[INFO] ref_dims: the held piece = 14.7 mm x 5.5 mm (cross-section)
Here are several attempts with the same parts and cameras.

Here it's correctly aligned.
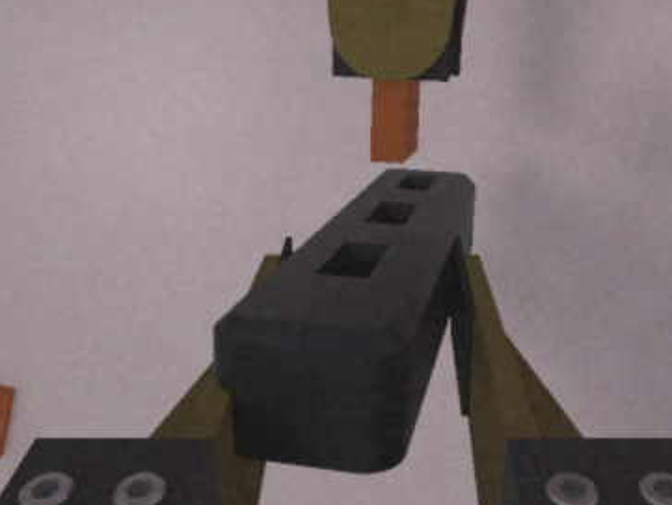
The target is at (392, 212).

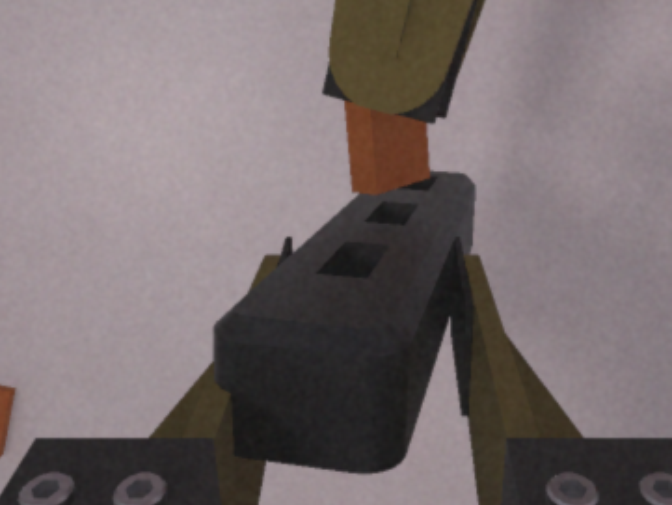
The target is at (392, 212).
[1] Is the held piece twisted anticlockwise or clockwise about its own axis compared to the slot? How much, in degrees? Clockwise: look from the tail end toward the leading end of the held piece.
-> 28° clockwise

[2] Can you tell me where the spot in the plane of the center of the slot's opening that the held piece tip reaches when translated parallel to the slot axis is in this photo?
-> (391, 212)

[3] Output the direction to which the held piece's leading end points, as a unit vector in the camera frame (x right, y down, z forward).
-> [0.07, 0.97, 0.24]

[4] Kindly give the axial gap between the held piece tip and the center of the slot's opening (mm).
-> 4.8

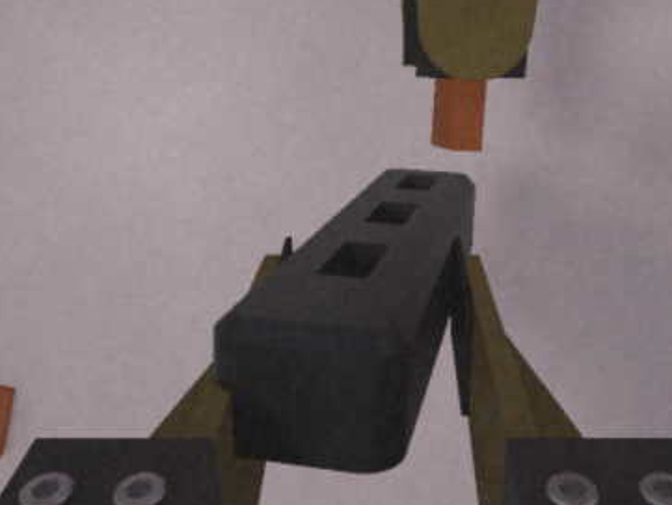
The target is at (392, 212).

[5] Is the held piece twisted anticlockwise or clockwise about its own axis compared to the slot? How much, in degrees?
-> 21° anticlockwise

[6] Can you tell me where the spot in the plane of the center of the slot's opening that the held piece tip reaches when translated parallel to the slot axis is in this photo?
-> (451, 205)

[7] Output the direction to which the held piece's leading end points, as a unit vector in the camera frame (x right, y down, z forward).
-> [-0.06, 0.99, 0.14]

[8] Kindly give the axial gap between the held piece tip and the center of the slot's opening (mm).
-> 10.5
